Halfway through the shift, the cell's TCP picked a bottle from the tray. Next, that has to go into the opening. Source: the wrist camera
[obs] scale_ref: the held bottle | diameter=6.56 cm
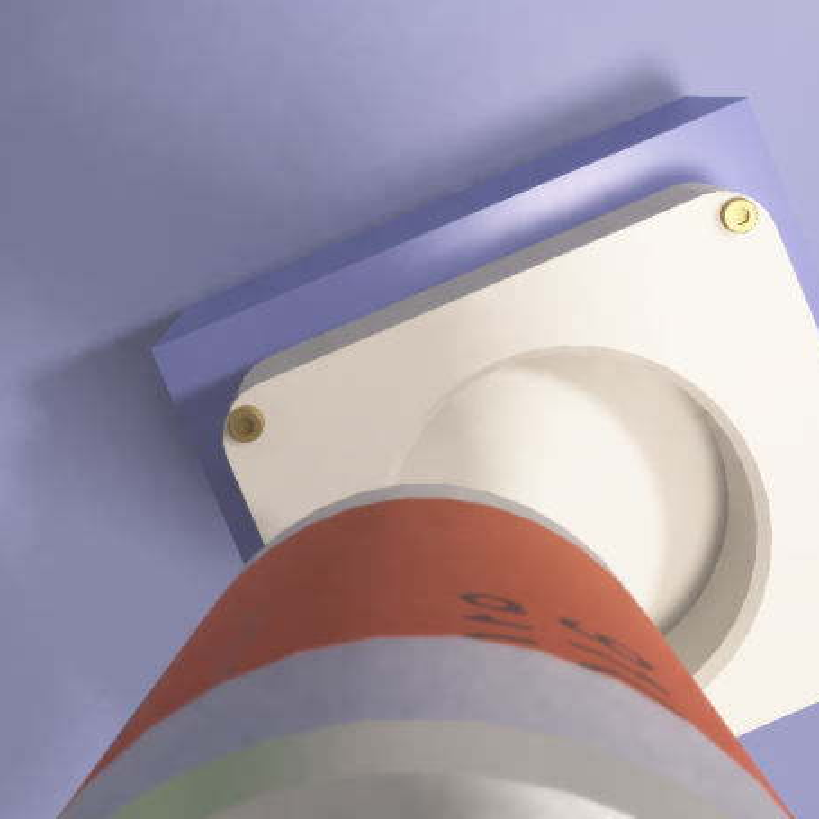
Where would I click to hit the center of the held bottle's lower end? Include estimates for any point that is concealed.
(427, 743)
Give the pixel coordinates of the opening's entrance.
(574, 543)
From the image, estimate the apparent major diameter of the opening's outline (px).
376 px
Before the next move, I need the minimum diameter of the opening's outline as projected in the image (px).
367 px
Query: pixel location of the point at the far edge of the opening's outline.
(619, 722)
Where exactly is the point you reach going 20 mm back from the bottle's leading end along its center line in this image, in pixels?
(427, 812)
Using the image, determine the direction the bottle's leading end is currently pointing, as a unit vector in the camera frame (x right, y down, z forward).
[0.02, 0.17, 0.99]
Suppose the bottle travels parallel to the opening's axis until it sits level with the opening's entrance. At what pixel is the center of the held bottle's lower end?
(413, 572)
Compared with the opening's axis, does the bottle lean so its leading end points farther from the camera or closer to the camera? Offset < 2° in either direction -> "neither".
Farther
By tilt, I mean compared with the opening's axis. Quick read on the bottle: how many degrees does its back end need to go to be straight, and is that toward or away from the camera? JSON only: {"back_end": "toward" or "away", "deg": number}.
{"back_end": "away", "deg": 12}
